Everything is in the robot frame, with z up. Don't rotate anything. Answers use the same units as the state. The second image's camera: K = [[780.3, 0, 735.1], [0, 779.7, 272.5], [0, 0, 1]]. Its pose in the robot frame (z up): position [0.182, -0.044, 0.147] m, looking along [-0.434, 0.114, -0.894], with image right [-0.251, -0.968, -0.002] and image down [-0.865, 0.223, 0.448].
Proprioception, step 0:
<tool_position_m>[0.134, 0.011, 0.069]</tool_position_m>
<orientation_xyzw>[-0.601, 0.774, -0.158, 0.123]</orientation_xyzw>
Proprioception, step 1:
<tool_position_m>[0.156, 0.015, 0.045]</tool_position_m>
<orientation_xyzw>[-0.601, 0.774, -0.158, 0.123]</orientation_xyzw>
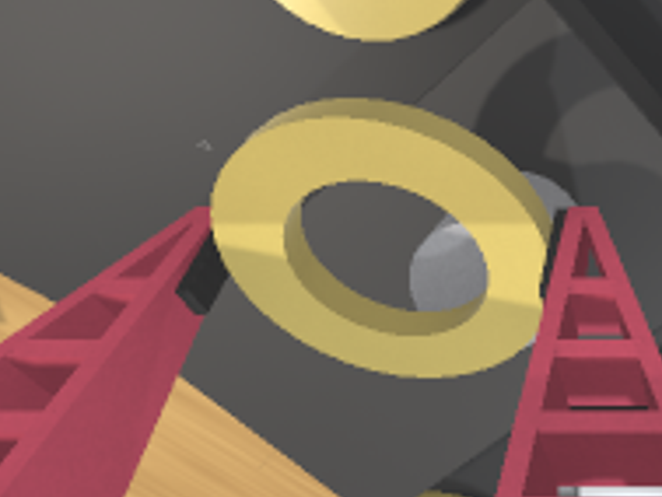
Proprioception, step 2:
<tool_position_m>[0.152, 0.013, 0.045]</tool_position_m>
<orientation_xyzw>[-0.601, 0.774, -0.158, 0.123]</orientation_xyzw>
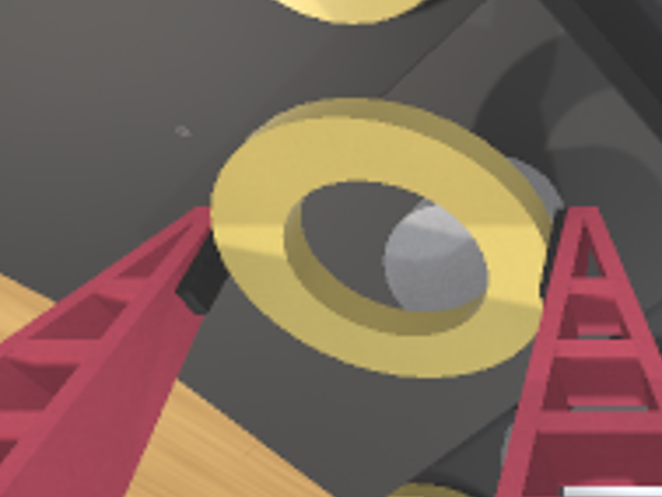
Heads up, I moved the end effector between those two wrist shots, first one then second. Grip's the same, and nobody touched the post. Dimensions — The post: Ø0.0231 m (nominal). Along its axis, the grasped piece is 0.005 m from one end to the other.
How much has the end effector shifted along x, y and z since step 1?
[-0.004, -0.002, 0.000]
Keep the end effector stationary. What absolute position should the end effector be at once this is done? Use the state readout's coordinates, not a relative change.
[0.152, 0.013, 0.045]
